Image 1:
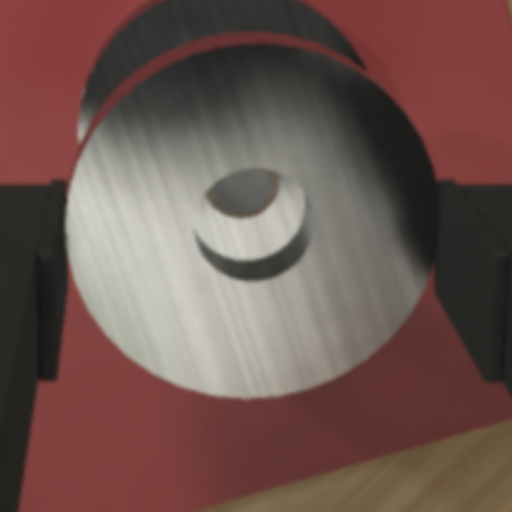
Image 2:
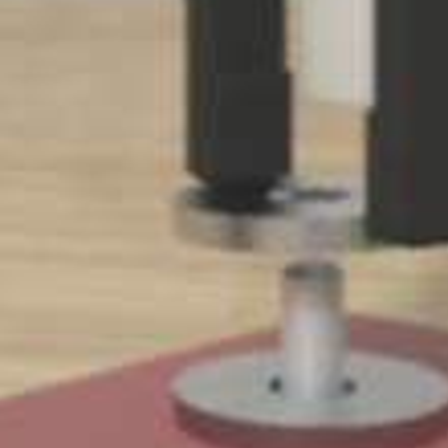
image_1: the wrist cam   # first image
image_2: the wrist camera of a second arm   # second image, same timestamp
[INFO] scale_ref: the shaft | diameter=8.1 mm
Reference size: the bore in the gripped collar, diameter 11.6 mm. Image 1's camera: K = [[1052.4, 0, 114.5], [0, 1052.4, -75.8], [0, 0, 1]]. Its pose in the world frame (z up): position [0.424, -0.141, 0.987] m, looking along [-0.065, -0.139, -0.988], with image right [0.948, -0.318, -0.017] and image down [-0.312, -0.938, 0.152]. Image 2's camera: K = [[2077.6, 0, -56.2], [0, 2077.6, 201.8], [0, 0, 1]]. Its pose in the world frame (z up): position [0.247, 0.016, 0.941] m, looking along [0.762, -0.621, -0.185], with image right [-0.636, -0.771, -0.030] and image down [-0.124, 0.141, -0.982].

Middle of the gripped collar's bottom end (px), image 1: (247, 205)
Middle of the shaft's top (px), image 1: (242, 187)
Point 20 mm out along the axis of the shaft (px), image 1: (266, 279)
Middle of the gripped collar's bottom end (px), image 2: (313, 229)
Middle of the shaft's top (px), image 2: (312, 263)
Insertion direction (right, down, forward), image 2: [0.03, 0.98, 0.18]
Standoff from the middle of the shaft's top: 4.5 mm
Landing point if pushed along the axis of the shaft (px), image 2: (313, 263)
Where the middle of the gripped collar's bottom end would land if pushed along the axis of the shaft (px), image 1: (242, 188)
